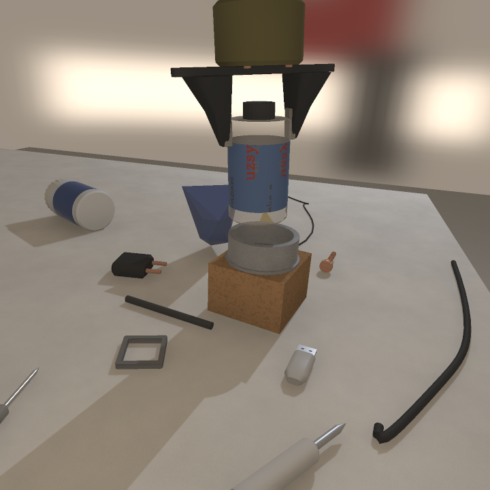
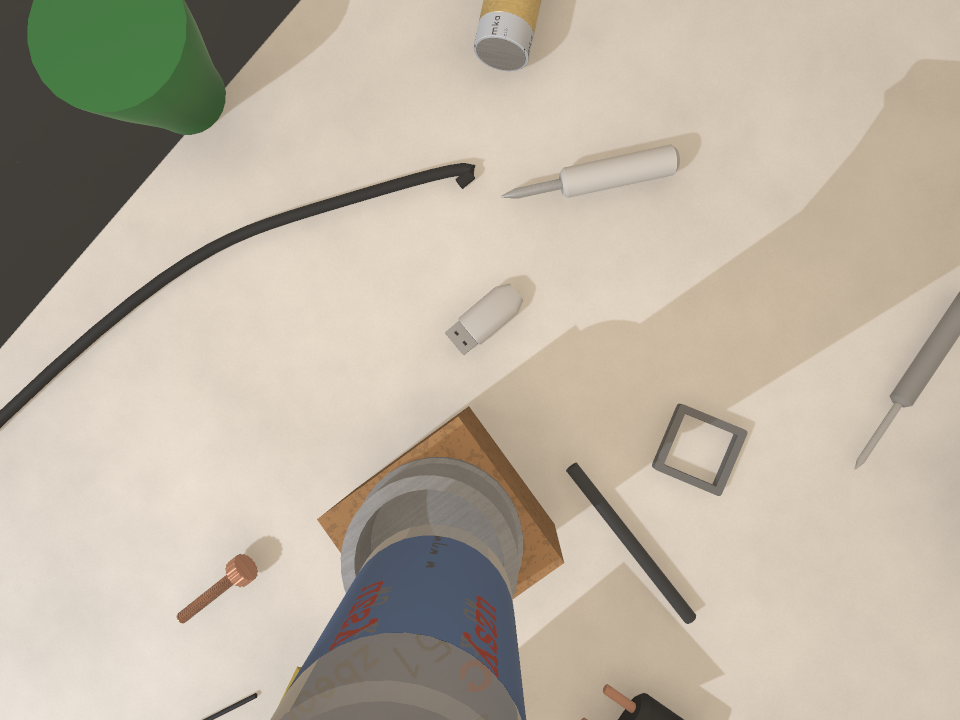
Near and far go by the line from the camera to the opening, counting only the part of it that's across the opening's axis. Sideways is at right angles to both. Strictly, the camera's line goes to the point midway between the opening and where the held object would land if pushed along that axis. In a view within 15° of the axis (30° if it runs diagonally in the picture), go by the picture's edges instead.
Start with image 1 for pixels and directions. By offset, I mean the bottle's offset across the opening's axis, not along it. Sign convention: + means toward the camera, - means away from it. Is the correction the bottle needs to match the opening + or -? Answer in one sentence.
The correction is +.
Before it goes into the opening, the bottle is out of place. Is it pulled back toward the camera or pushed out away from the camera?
Pushed out
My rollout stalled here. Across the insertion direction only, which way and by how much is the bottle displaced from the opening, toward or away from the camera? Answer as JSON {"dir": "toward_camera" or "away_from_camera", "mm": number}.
{"dir": "away_from_camera", "mm": 3.0}
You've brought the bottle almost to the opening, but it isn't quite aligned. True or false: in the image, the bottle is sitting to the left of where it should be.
True
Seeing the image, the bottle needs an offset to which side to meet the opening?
The right
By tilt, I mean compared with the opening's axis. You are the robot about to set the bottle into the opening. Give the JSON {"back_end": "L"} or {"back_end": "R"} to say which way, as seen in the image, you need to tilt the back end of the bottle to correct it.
{"back_end": "R"}
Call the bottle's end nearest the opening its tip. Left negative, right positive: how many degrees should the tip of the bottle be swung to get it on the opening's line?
-3°
